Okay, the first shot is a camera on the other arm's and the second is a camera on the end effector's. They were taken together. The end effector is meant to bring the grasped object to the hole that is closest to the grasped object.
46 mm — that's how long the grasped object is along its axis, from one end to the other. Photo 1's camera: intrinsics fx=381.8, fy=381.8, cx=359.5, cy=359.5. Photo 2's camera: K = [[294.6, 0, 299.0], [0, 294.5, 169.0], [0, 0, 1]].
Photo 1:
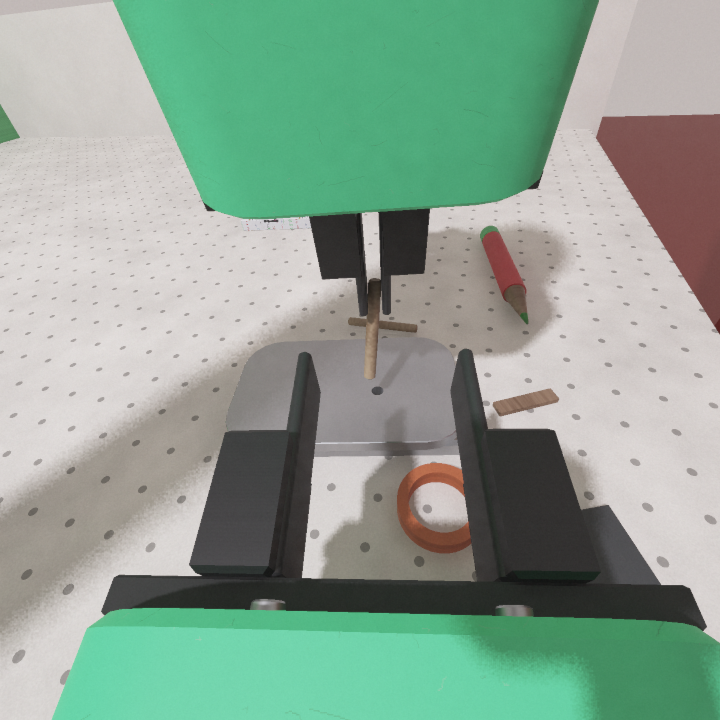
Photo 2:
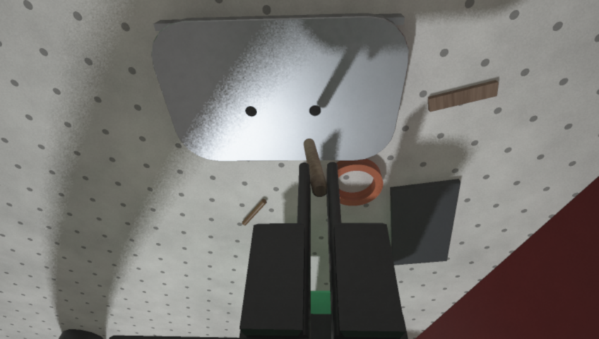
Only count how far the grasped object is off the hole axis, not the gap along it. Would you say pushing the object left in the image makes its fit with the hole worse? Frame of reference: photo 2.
Yes
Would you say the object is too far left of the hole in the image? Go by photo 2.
Yes
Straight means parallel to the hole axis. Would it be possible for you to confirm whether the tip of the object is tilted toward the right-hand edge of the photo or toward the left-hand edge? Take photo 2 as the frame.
It is tilted toward the left-hand edge.
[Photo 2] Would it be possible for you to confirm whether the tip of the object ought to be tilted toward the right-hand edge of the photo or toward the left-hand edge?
It ought to be tilted toward the right-hand edge.
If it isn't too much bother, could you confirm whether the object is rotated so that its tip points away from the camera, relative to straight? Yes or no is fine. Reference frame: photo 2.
Yes
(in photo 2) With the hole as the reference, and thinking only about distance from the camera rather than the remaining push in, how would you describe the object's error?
Further from the camera than the target
